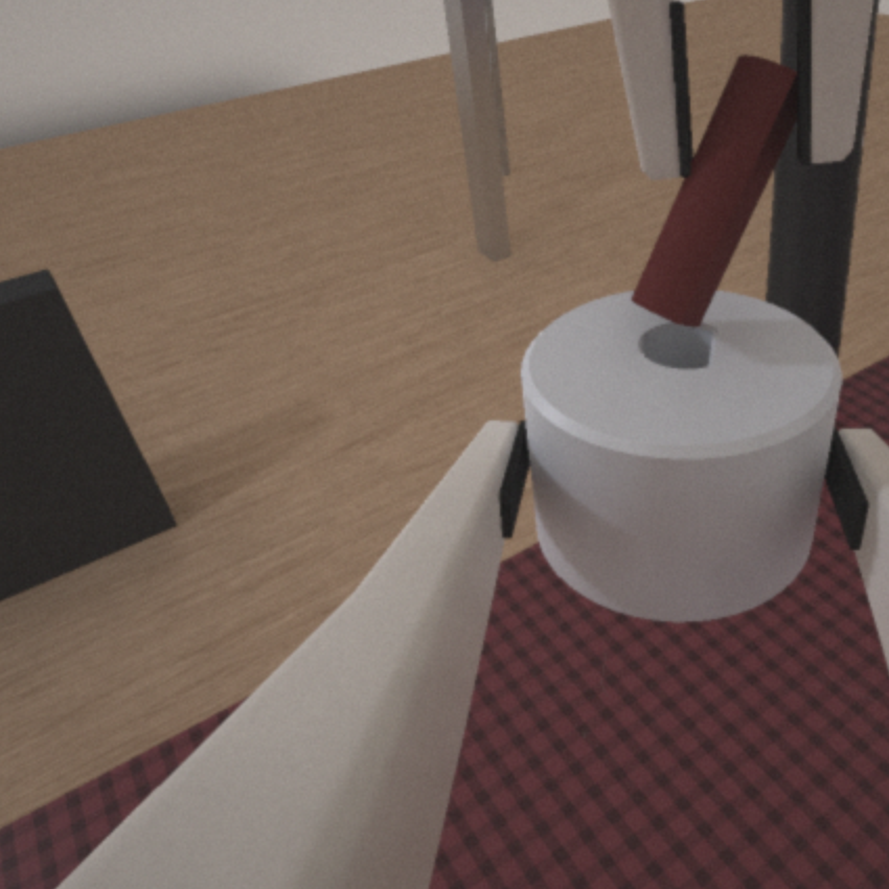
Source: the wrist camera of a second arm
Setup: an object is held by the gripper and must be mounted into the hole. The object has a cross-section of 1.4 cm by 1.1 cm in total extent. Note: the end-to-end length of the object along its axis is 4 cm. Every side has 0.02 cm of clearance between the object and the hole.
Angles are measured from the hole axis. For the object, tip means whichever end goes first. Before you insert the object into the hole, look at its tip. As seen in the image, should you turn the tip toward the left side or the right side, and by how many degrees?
The right side, 23.0 degrees
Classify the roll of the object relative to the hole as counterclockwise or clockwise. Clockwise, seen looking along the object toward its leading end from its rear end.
clockwise
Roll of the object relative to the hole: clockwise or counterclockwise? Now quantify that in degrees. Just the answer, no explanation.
18.3° clockwise
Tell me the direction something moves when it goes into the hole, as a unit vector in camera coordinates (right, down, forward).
[0.05, 0.79, 0.61]
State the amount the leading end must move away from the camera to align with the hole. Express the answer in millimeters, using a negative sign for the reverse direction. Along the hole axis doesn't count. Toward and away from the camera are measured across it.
-2
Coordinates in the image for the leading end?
[668, 316]
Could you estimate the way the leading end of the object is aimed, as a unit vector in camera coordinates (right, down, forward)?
[-0.39, 0.88, 0.28]
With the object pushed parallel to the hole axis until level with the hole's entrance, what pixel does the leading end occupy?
[668, 339]
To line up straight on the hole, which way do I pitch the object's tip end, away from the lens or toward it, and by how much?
Away from the lens, 23.3°
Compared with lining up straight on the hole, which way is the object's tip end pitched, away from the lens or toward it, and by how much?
Toward the lens, 23.3°
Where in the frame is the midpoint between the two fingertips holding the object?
[744, 167]
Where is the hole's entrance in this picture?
[685, 344]
